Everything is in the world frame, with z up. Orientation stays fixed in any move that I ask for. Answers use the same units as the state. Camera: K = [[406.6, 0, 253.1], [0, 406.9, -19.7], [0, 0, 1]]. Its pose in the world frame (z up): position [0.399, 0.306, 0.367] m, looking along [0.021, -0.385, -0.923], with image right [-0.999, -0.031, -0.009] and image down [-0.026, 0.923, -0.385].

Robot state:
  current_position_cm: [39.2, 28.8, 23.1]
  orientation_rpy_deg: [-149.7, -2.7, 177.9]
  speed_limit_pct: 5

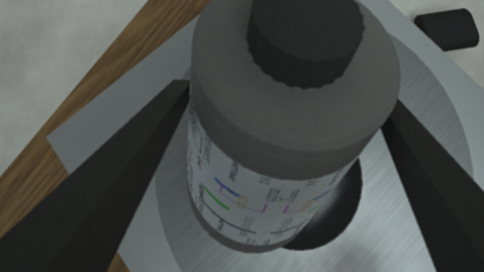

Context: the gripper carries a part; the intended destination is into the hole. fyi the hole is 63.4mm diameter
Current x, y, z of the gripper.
[39.2, 28.8, 23.1]

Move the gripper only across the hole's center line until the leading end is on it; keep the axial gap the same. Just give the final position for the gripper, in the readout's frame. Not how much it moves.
[37.1, 28.6, 23.1]
